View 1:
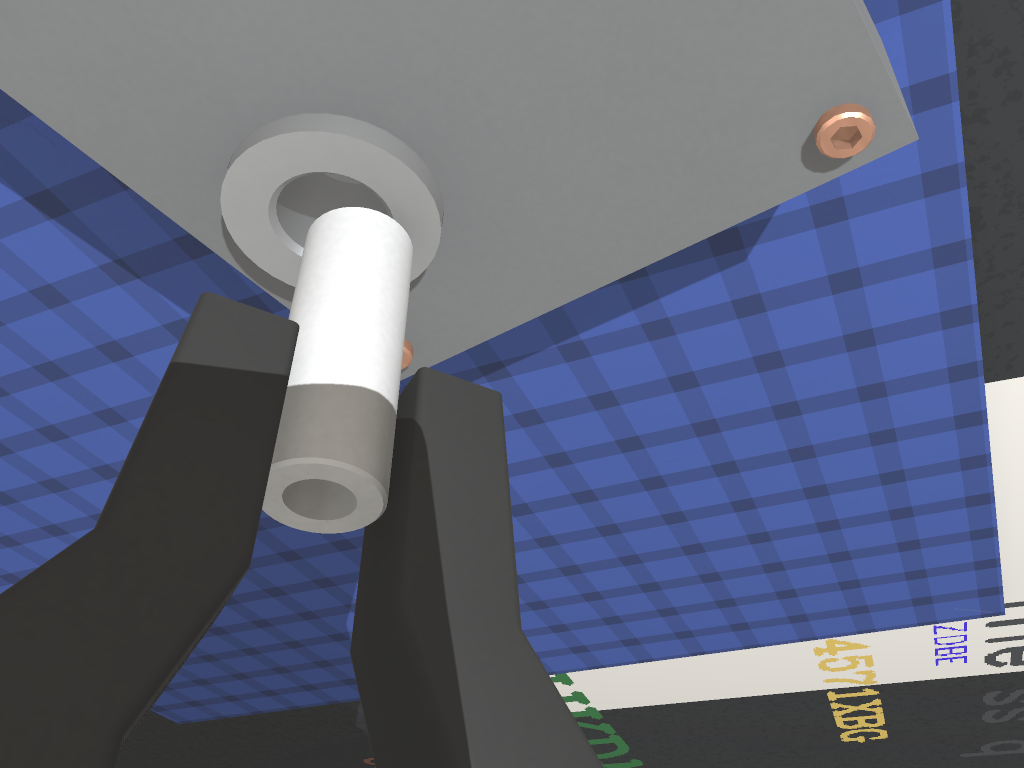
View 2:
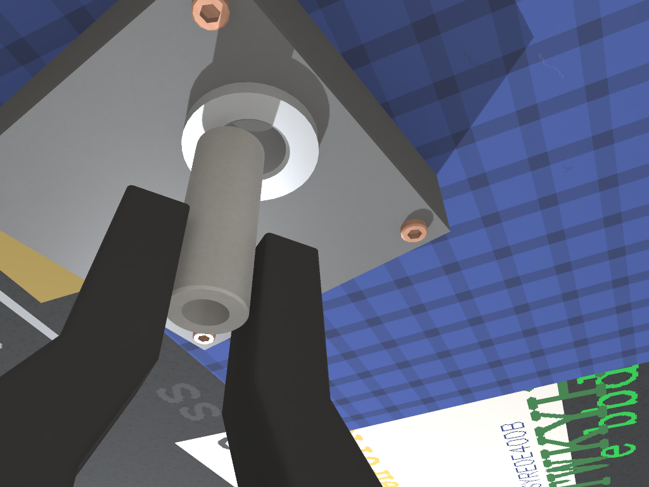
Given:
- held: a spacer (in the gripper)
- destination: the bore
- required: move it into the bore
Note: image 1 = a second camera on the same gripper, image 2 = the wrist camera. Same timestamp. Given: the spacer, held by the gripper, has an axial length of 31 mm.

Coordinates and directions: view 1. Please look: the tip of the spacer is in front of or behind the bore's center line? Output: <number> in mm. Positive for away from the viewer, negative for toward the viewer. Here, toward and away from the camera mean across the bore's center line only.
0.6
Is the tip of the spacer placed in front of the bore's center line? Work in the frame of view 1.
No
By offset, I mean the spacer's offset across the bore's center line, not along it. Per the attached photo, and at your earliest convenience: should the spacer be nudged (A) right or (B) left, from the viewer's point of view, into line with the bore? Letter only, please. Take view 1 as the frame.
B
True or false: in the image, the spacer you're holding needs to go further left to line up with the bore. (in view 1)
True
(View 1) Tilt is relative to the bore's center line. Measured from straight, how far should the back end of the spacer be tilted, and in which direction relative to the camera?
2.6°, away from the camera
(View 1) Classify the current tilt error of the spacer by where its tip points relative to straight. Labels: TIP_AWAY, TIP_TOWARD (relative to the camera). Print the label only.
TIP_AWAY
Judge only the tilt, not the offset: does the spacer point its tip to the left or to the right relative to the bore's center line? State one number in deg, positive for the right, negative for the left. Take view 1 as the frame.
-1.4
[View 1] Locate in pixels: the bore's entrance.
(331, 222)
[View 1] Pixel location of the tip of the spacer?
(359, 249)
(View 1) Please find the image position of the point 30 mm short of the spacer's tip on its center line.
(321, 487)
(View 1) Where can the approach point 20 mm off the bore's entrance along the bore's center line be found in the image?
(298, 369)
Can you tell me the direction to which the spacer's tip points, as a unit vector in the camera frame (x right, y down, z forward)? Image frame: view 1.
[0.00, -0.76, 0.65]
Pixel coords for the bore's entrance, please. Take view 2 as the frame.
(250, 151)
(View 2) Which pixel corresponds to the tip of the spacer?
(230, 153)
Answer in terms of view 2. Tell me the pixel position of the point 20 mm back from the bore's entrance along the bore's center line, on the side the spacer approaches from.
(244, 237)
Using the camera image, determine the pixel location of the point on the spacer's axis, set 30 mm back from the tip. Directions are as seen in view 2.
(206, 304)
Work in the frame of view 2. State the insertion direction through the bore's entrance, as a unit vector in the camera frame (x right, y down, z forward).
[-0.04, -0.74, 0.68]
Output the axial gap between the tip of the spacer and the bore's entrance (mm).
2.3 mm
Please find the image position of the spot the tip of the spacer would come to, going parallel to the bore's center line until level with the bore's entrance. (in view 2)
(231, 144)
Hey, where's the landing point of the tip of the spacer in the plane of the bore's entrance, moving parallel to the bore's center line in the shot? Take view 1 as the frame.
(362, 233)
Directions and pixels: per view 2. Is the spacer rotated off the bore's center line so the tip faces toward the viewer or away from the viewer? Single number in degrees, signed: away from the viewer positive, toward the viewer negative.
-2.4
